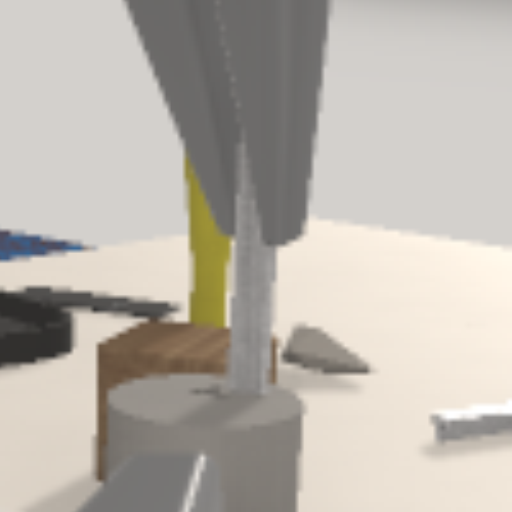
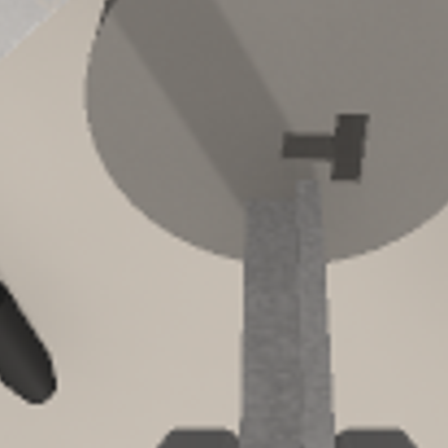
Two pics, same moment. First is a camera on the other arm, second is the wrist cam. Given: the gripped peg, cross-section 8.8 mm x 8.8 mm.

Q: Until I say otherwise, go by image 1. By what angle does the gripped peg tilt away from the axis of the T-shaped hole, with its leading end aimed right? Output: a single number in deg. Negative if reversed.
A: 0
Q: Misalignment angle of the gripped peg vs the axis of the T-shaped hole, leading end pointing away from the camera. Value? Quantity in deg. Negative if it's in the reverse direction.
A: 0
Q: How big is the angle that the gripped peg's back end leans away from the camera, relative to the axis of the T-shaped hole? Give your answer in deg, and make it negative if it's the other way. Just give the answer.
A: 0
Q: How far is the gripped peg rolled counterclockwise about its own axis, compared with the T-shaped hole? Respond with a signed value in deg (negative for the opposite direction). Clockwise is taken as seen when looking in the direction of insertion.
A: 2
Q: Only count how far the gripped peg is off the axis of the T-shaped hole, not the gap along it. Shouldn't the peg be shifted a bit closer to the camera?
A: Yes
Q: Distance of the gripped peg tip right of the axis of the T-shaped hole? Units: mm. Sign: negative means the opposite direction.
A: 9.5
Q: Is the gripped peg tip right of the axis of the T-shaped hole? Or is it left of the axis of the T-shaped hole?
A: Right
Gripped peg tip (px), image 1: (252, 391)
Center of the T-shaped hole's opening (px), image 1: (213, 392)
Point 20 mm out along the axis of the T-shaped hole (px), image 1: (217, 313)
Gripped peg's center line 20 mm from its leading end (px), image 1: (256, 313)
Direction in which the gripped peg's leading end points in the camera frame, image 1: [-0.08, 0.96, 0.25]
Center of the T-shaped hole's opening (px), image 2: (323, 148)
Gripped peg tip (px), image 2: (282, 206)
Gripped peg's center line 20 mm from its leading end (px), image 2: (284, 321)
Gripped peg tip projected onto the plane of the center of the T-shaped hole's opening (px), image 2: (282, 205)
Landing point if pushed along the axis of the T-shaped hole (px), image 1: (252, 392)
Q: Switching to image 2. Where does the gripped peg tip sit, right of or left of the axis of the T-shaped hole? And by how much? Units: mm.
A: 5.2 mm left
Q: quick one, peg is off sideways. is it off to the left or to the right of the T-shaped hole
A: to the left
